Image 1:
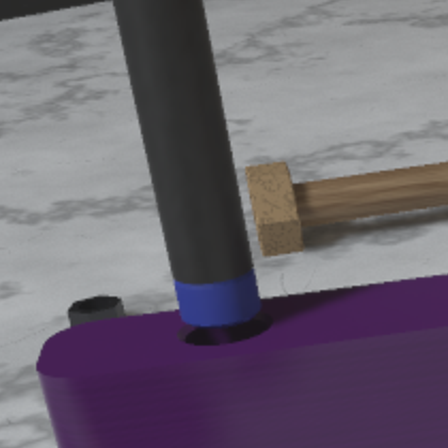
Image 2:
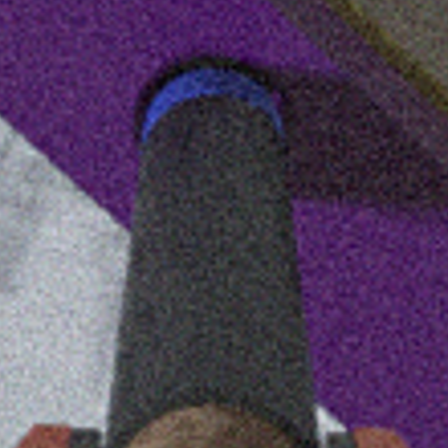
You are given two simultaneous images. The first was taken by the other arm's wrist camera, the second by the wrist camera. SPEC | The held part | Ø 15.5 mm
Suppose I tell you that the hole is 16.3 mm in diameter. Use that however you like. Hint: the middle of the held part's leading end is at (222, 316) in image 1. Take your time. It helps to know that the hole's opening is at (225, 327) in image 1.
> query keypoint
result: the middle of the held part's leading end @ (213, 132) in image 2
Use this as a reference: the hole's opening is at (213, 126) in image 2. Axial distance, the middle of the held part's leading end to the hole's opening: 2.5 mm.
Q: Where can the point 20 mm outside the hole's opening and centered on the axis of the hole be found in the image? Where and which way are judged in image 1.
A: (205, 231)

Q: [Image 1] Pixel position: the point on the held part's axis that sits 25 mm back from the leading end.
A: (197, 193)

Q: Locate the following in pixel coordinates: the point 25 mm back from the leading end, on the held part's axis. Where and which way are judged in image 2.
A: (212, 217)

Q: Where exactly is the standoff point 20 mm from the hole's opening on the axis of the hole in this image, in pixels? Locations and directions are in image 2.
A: (213, 189)

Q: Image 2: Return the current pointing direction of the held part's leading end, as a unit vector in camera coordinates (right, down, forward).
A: [0.03, -0.23, 0.97]

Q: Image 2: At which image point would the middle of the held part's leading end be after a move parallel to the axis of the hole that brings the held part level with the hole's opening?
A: (213, 125)

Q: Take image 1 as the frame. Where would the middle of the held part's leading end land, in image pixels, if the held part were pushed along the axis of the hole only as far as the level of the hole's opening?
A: (224, 327)

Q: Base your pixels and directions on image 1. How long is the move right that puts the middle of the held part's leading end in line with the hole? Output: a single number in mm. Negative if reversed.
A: 0.1
